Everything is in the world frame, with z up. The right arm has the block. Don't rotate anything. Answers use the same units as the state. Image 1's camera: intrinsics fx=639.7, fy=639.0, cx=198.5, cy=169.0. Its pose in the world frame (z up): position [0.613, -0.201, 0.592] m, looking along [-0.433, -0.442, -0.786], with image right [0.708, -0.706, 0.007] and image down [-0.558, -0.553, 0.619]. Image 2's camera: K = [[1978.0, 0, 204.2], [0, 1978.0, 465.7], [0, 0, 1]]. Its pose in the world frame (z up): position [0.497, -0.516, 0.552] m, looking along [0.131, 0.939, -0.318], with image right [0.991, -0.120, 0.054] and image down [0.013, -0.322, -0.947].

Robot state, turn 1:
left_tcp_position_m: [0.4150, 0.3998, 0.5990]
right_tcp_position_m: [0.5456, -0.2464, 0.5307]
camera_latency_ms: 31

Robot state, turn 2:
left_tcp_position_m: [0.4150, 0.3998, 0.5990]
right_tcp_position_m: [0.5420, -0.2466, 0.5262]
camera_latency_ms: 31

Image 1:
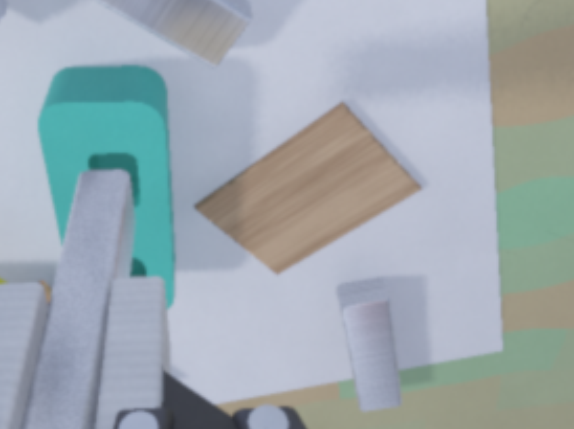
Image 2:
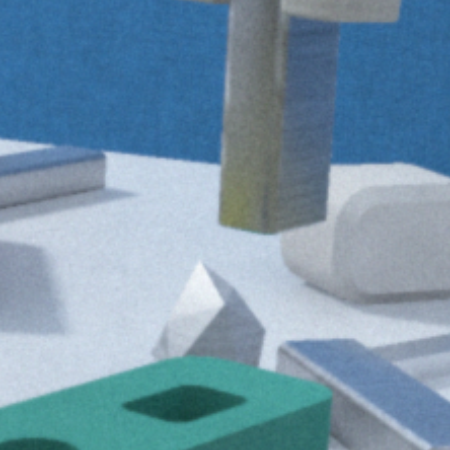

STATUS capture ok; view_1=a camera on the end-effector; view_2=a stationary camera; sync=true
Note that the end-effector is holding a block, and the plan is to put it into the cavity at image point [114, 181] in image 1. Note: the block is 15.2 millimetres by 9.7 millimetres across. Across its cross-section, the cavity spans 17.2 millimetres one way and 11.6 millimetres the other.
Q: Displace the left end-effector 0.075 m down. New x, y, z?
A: [0.4150, 0.3998, 0.5240]

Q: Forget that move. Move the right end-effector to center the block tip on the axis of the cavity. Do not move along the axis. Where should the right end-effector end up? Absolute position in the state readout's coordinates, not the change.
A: [0.5300, -0.2556, 0.5262]
